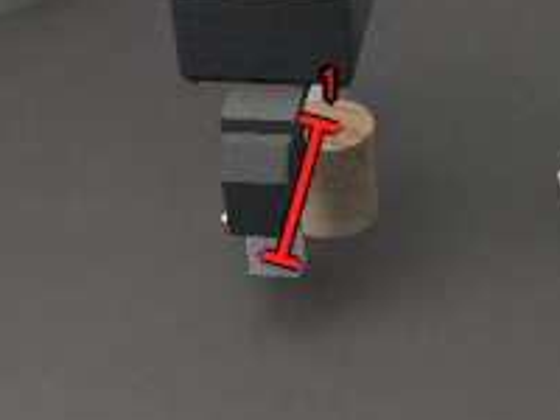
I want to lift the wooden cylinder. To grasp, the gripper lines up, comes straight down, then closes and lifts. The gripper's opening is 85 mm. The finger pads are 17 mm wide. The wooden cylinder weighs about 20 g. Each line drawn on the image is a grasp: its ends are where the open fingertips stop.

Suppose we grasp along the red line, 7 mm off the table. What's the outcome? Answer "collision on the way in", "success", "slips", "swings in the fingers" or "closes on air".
success
